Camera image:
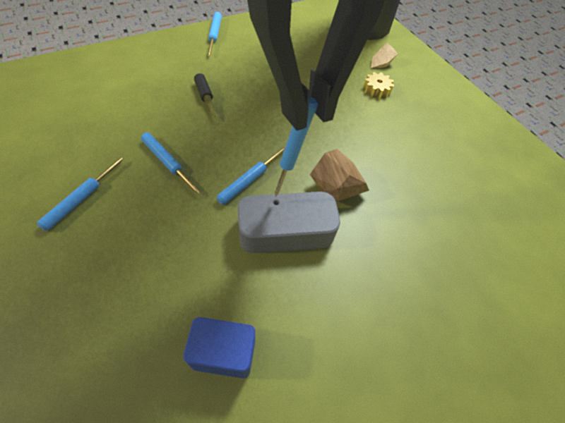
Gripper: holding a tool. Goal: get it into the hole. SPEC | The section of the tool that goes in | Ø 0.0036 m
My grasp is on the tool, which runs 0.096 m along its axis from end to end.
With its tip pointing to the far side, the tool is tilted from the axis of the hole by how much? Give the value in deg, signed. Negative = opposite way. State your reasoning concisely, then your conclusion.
Tip at x=275, y=196
50 mm back along its center line: x=291, y=153
If it were straight, that would be at x=279, y=157
The difference has a component of 5.6 px to the far side
At about 1.03 px/mm, that's 5.6 / 1.03 = 5.4 mm
Its rear end leans asin(5.4 / 50) = 6° that way, so its tip points to the near side
Answer: -6
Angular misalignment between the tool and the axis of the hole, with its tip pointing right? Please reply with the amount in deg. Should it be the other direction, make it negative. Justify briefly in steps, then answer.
Tip at x=275, y=196
50 mm back along its center line: x=291, y=153
If it were straight, that would be at x=279, y=157
The difference has a component of 11.8 px right
At about 1.37 px/mm, that's 11.8 / 1.37 = 8.6 mm
Its rear end leans asin(8.6 / 50) = 10° that way, so its tip points left
Answer: -10
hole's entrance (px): x=276, y=202
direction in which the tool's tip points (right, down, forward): [-0.24, 0.60, 0.76]
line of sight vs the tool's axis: 43°
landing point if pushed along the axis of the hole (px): x=274, y=202
